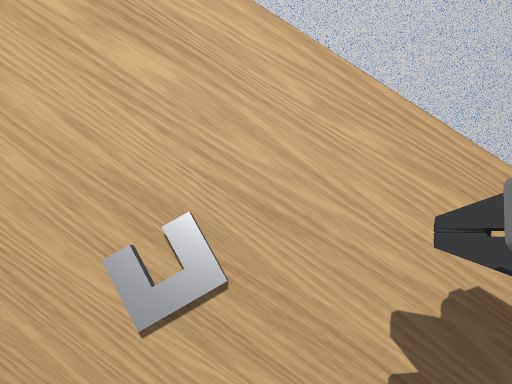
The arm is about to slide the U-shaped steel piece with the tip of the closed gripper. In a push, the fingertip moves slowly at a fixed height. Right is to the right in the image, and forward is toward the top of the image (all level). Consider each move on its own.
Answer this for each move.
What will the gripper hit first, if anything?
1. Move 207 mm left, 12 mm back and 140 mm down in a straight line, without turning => The U-shaped steel piece
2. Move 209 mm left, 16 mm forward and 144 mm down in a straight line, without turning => The U-shaped steel piece
